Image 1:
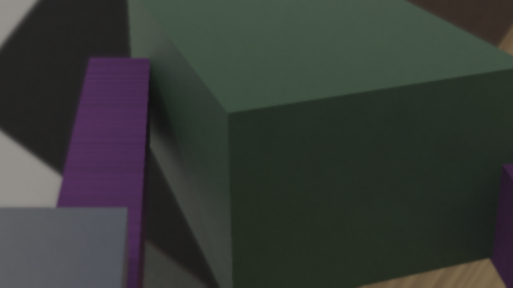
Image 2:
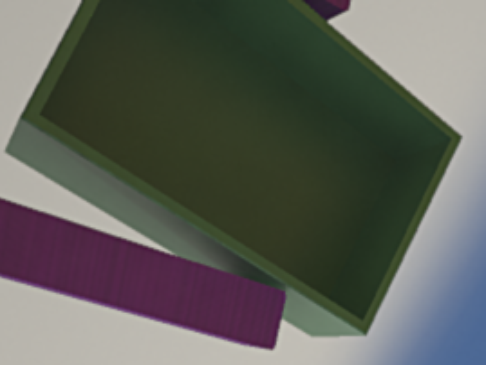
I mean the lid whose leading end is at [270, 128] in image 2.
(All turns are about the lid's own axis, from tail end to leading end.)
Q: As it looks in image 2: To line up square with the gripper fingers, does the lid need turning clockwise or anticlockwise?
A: anticlockwise
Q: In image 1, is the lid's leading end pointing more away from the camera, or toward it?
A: away
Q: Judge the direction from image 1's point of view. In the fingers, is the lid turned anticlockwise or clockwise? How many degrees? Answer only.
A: anticlockwise, 15°
